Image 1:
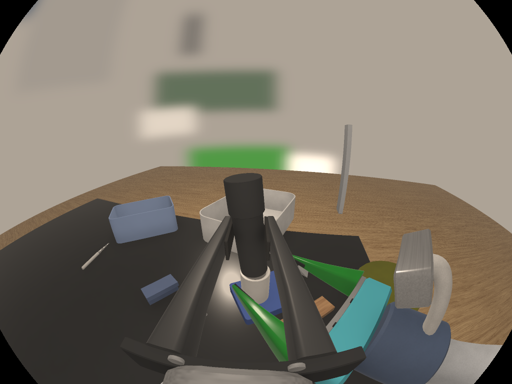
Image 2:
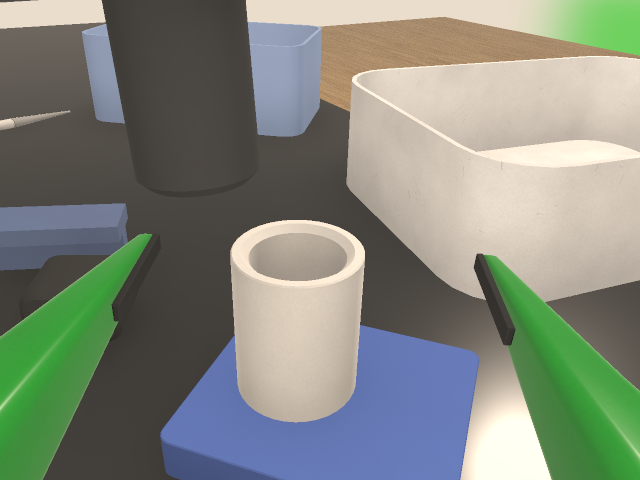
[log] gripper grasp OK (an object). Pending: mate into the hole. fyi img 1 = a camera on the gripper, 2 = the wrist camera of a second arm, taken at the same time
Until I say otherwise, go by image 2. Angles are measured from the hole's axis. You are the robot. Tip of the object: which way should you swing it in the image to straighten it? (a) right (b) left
b
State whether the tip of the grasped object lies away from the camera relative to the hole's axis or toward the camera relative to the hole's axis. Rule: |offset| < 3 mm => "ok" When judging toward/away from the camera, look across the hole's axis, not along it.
Toward
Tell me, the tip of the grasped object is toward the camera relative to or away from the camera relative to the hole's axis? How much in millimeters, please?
Toward, 18 mm
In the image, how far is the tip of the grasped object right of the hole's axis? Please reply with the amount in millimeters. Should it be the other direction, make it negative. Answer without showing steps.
-22
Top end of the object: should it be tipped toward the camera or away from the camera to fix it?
toward
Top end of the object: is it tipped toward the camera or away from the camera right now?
away
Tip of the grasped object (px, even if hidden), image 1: (254, 269)
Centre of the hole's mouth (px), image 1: (255, 270)
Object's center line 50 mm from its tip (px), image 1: (248, 225)
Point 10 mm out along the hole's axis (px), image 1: (255, 264)
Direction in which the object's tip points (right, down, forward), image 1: [0.09, 0.94, 0.32]
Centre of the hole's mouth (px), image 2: (298, 249)
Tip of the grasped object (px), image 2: (200, 178)
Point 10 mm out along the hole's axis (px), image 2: (298, 216)
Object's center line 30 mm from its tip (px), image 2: (179, 26)
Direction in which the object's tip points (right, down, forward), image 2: [0.04, 0.90, 0.43]
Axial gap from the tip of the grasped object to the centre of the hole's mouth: 29 mm
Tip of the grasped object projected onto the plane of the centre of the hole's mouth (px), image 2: (209, 291)
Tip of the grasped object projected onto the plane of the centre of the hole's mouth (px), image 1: (254, 288)
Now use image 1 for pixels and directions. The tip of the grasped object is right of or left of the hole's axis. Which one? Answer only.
Left
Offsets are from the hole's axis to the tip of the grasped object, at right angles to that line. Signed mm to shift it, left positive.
-1 mm
